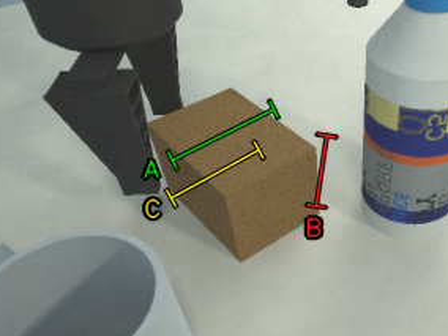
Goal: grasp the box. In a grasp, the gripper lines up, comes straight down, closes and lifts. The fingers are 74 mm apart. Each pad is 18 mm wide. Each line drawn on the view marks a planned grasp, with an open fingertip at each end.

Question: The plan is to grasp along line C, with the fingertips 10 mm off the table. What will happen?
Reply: It's held firmly, and lifts cleanly.
